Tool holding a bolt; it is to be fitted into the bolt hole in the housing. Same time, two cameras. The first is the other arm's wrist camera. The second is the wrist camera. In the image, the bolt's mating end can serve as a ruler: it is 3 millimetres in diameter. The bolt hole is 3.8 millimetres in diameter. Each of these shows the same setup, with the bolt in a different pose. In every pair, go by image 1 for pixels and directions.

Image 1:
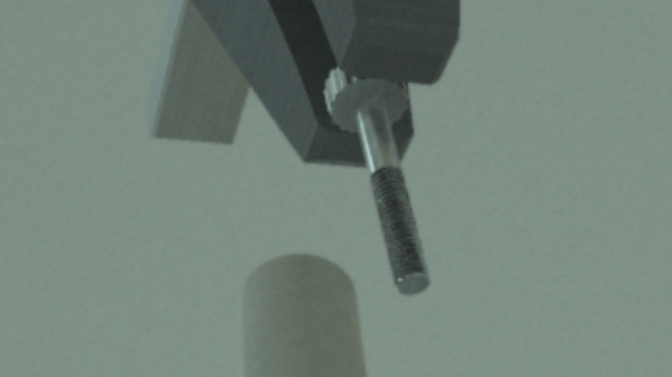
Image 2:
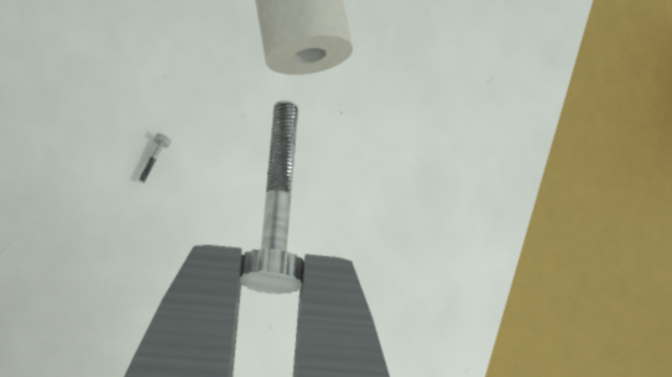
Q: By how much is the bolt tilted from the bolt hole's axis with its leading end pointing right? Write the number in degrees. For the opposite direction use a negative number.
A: 4.6
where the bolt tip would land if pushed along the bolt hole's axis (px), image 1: (415, 299)
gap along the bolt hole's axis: 1.8 mm

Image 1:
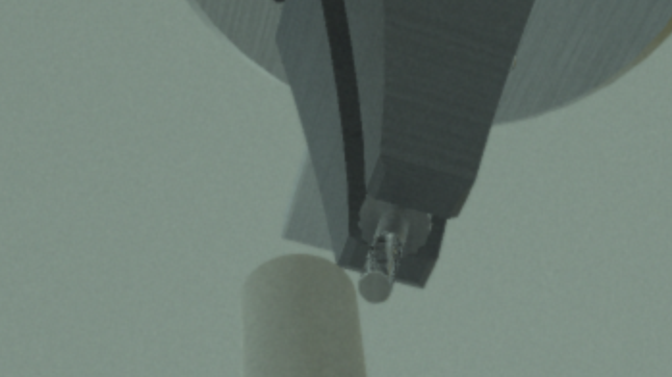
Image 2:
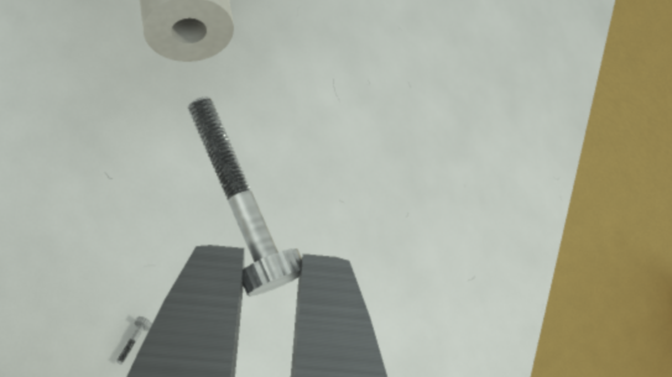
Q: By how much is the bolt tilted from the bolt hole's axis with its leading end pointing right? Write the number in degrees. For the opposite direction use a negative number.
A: -9.2
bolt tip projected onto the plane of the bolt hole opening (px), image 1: (378, 318)
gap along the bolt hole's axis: 4.0 mm

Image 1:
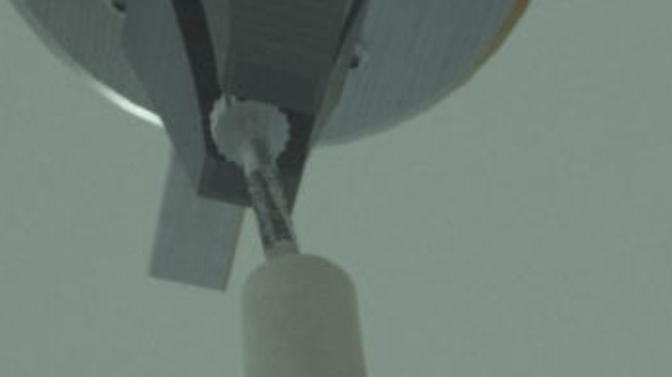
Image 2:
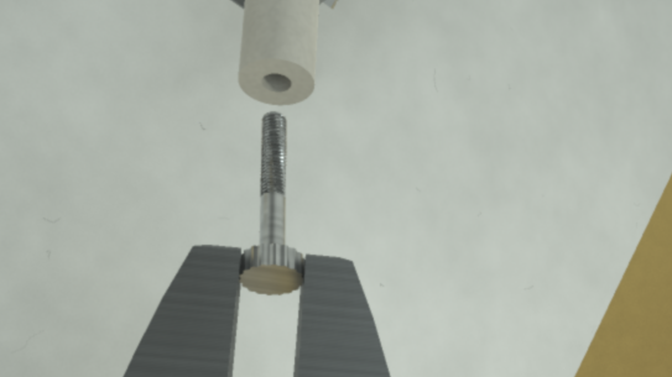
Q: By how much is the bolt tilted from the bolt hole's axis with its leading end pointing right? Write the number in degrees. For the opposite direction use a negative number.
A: 6.2
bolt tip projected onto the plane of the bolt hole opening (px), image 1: (286, 299)
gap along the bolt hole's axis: 5.8 mm

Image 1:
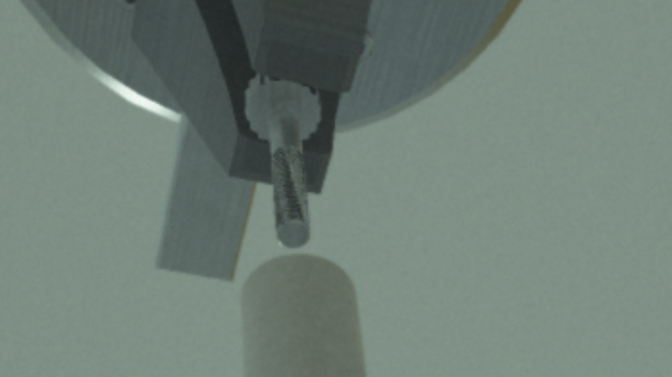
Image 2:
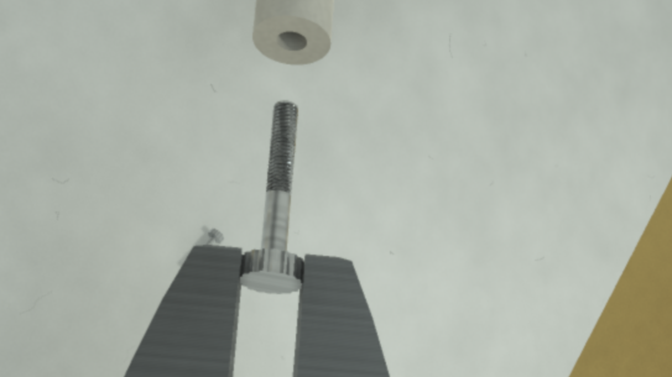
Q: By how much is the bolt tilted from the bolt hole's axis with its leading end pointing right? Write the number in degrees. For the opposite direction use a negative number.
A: 0.0
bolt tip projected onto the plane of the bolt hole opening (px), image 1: (298, 301)
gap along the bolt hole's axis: 9.1 mm

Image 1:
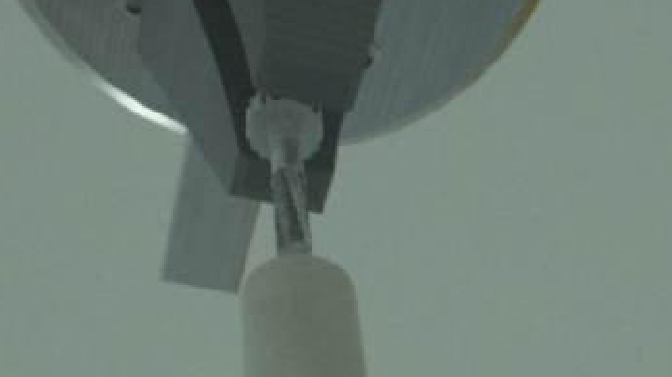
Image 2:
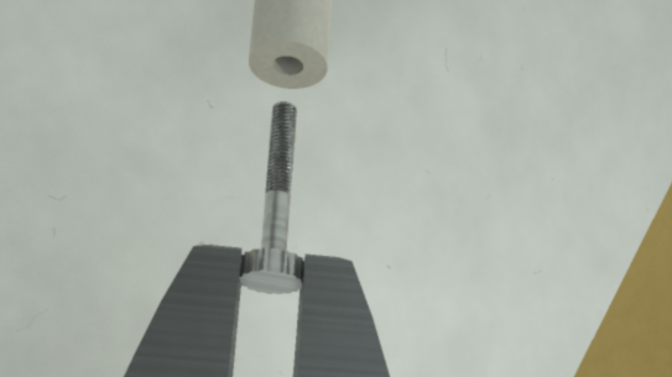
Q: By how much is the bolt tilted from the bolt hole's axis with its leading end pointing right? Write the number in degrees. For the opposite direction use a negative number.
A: 0.0
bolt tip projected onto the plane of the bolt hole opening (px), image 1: (298, 301)
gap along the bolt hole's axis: 5.8 mm

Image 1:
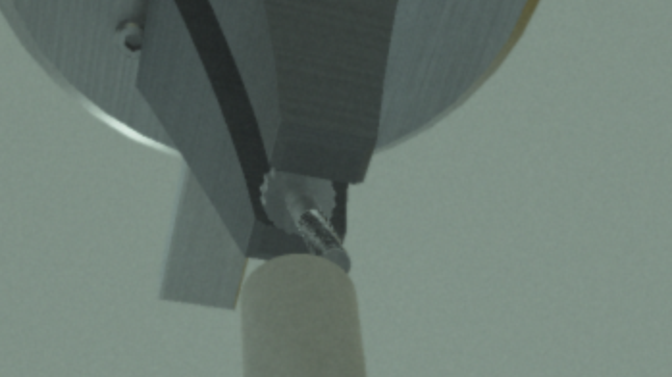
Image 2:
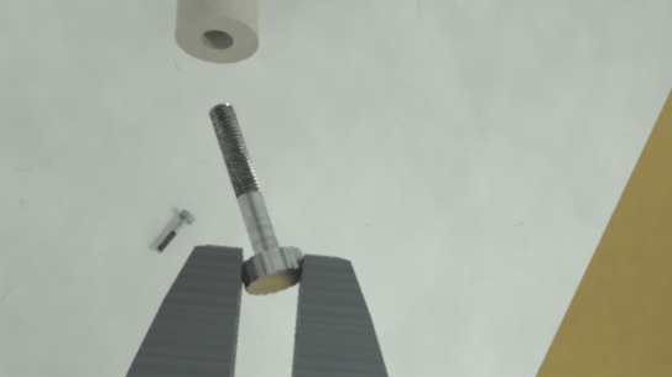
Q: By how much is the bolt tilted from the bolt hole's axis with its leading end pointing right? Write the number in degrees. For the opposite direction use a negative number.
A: 7.5
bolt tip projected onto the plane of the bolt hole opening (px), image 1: (340, 315)
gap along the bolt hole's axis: 6.7 mm
